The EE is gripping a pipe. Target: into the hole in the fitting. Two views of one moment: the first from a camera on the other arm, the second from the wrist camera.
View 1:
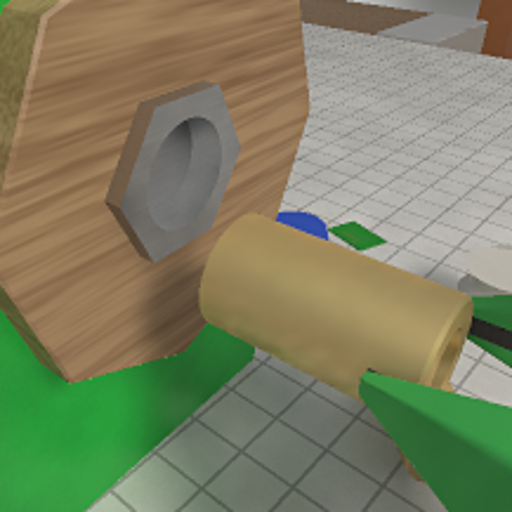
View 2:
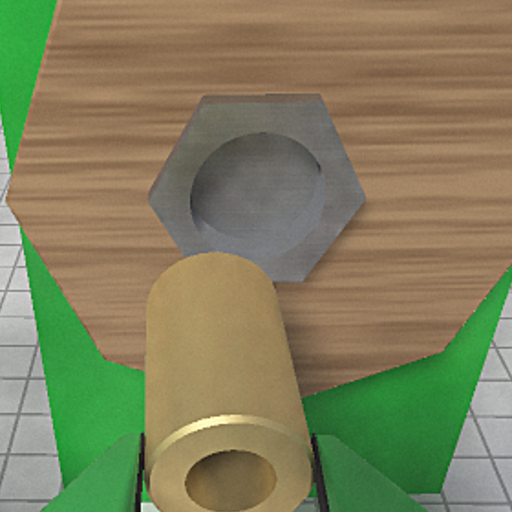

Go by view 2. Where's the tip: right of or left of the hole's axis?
left
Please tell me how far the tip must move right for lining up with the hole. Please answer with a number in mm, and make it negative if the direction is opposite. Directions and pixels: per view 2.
16.0
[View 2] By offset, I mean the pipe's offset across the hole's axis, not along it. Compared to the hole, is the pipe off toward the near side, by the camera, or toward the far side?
Toward the far side, 12.1 mm.
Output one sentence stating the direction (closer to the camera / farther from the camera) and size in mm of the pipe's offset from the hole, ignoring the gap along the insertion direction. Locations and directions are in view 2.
The pipe is 12.1 mm farther from the camera.
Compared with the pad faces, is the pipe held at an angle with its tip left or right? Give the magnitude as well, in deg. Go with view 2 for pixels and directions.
3° left
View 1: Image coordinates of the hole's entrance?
[186, 174]
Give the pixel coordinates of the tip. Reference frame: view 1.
[235, 269]
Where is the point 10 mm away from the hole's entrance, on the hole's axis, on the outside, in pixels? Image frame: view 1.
[212, 184]
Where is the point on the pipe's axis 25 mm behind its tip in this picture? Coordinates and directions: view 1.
[317, 306]
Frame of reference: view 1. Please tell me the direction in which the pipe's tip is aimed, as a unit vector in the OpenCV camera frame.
[-0.75, -0.32, 0.57]
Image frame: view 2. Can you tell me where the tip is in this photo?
[212, 311]
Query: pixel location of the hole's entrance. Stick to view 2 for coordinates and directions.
[257, 200]
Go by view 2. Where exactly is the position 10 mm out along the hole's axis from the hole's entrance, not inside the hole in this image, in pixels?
[262, 218]
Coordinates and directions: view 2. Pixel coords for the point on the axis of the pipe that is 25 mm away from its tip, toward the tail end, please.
[219, 375]
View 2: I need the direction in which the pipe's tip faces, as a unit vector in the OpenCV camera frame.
[-0.03, -0.66, 0.75]
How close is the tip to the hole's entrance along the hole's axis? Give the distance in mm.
29.0 mm
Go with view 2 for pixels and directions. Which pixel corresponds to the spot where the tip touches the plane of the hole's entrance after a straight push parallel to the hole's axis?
[205, 251]
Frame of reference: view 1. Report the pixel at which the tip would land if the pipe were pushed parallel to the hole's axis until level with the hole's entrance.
[156, 233]
